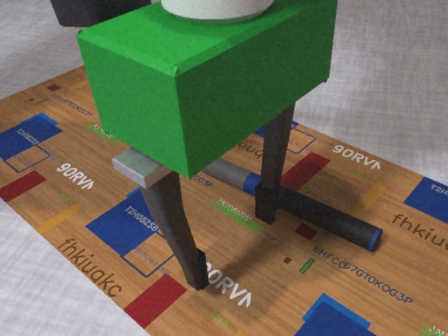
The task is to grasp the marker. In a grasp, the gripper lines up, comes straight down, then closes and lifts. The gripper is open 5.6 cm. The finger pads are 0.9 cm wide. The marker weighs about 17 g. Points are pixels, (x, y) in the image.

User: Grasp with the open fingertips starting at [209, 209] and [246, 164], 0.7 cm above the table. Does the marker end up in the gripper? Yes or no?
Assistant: Yes
